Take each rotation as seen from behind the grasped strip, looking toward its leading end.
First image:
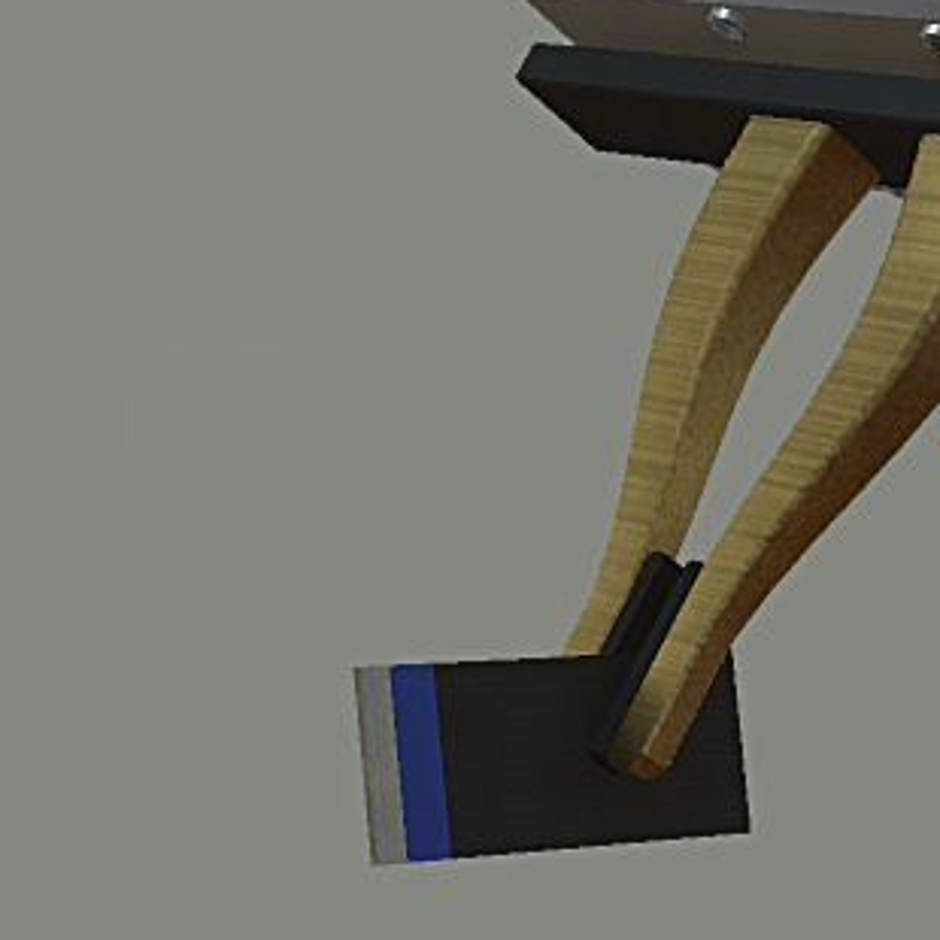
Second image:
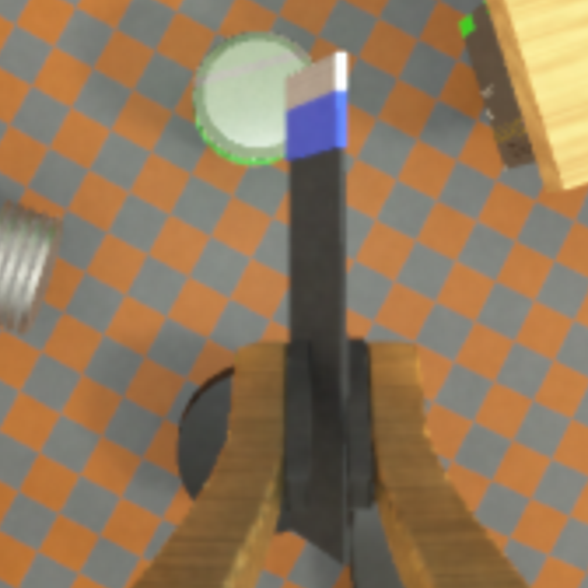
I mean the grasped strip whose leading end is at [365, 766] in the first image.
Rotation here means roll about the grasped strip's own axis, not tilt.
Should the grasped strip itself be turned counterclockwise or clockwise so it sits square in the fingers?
counterclockwise
